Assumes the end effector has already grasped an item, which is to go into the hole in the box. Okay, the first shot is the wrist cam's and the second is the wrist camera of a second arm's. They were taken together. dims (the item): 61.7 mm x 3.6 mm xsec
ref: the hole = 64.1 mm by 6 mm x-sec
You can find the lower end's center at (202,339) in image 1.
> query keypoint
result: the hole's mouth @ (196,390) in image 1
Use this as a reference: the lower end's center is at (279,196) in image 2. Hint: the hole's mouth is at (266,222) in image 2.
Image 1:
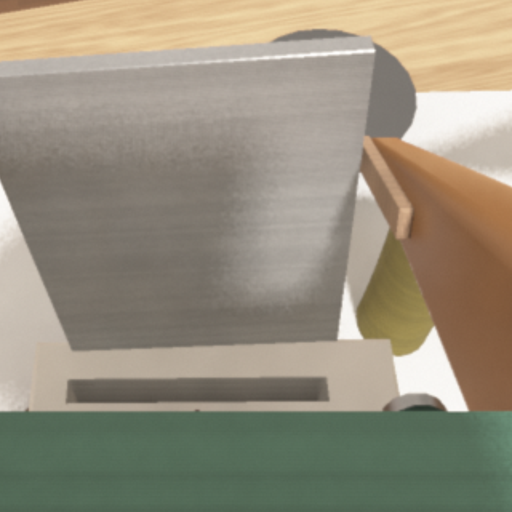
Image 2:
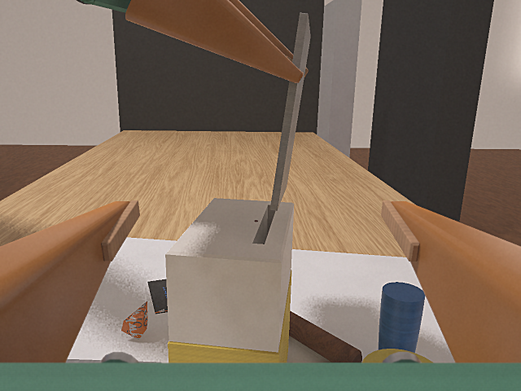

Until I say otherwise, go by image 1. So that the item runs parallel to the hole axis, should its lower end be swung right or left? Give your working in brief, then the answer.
Lower end at (202,339)
50 mm back along its center line: (183,209)
If it were straight, that would be at (203,235)
The difference has a component of 19.7 px left
At about 5.49 px/mm, that's 19.7 / 5.49 = 3.6 mm
Its upper end leans asin(3.6 / 50) = 4° that way, so its lower end points right
Final answer: left
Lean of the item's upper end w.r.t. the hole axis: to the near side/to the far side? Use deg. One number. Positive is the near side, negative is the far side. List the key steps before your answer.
Lower end at (202,339)
50 mm back along its center line: (183,209)
If it were straight, that would be at (203,235)
The difference has a component of 26.4 px to the far side
At about 4.8 px/mm, that's 26.4 / 4.8 = 5.5 mm
Its upper end leans asin(5.5 / 50) = 6° that way, so its lower end points to the near side
Final answer: -6
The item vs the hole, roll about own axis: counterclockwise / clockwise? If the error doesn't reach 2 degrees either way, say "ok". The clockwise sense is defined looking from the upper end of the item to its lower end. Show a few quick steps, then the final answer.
Across its lower end, its midline runs from (73,344) to (336,334)
Matched to the hole, that would run from (73,344) to (336,334)
So it's rolled about 0°
Final answer: ok
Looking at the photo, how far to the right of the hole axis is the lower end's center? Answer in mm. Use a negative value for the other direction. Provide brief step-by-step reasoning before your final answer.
Lower end at (202,339), hole at (196,390)
Gap along the axis ≈ 15.3 mm
Pushed straight in, it lands at (202,362)
Its miss has a component of 5.9 px right
Scale that way ≈ 4.04 px/mm
Offset = 5.9 / 4.04 = 1.5 mm
Final answer: +1.5
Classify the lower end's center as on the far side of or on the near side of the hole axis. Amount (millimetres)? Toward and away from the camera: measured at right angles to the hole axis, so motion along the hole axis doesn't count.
6.8 mm to the far side
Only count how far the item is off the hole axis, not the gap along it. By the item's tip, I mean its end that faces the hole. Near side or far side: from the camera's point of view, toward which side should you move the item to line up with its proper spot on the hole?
Near side
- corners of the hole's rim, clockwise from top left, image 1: (67,379), (326,376), (329,401), (65,403)
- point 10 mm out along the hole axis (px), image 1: (196,376)
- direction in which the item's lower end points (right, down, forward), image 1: [0.10, 0.69, 0.72]
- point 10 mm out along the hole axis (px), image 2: (266,204)
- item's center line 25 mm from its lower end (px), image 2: (286,150)
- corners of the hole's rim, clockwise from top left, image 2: (268,204), (277,205), (264,244), (252,243)
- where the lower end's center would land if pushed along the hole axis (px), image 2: (278,223)
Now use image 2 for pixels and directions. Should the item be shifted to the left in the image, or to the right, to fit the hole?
It should be shifted to the left.
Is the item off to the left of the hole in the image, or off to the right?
It's off to the right.
